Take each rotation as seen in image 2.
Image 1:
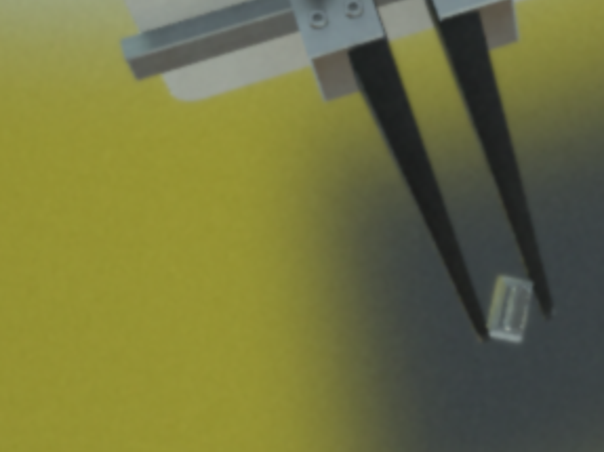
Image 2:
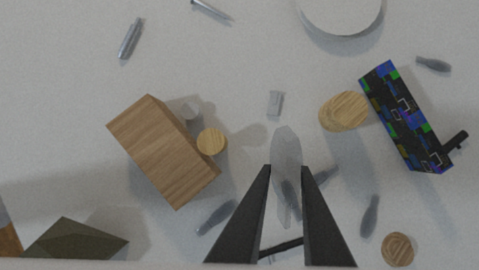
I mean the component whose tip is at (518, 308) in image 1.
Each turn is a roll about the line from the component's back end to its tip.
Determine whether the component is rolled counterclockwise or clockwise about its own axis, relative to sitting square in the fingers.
Counterclockwise
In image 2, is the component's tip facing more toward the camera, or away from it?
Away
